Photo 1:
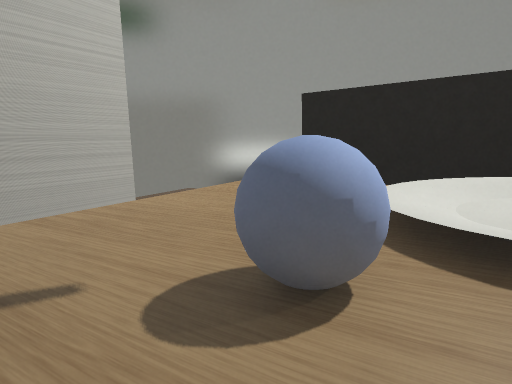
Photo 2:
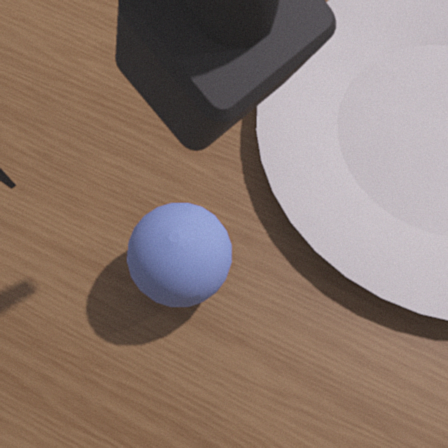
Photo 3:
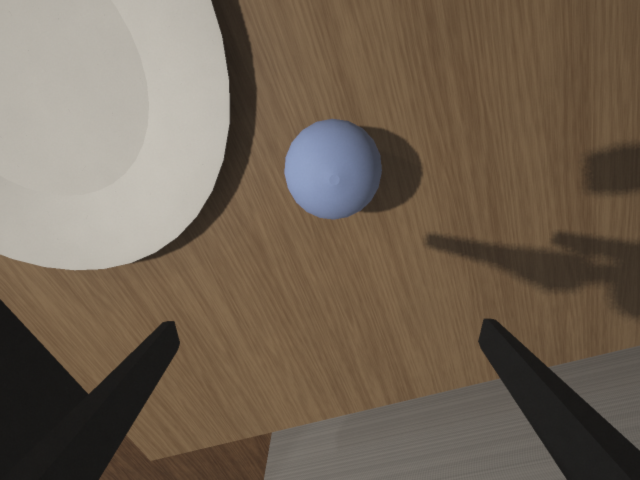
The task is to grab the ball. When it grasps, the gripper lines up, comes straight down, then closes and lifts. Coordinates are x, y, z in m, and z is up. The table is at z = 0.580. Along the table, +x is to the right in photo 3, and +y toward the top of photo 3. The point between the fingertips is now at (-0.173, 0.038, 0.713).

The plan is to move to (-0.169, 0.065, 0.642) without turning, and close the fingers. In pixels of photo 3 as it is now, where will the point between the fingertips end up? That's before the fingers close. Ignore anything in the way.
(334, 183)

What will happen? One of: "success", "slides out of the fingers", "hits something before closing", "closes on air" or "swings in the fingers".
closes on air
